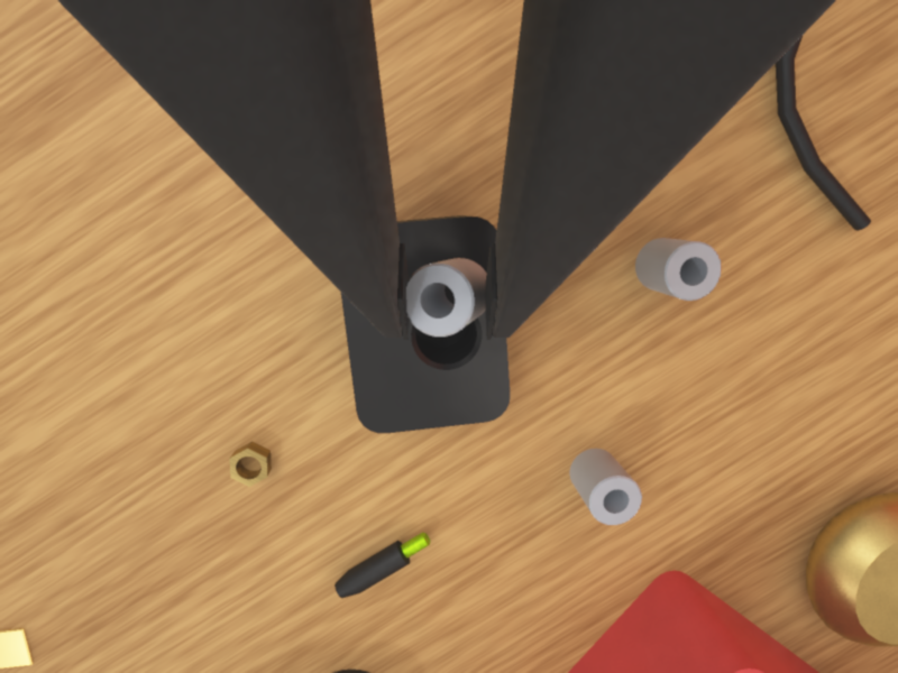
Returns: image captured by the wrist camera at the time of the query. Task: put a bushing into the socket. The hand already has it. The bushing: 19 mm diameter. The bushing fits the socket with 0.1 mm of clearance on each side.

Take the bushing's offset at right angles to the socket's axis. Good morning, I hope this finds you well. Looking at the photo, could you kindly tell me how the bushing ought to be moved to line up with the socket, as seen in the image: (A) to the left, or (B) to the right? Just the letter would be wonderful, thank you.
A

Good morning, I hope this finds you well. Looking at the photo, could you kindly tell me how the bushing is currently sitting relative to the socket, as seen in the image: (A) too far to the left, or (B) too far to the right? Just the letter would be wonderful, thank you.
B

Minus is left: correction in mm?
-3 mm

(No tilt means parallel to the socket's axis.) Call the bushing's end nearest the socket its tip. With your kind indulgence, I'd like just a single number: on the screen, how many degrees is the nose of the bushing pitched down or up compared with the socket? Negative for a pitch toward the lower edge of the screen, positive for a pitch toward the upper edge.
-2°

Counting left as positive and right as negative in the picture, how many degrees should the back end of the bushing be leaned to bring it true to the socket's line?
-20°

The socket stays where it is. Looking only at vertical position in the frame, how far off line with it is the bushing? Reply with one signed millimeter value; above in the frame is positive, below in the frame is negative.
+15 mm

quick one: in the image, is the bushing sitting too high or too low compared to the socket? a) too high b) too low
a

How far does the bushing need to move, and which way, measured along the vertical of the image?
15 mm toward the bottom
